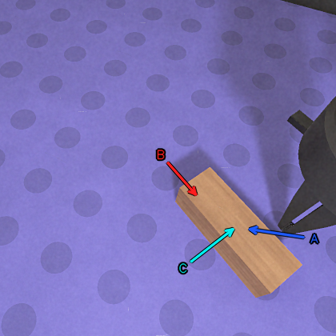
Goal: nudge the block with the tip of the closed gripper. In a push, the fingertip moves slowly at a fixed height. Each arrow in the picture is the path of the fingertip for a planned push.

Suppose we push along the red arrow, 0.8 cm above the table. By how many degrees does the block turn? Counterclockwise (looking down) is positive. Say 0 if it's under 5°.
0
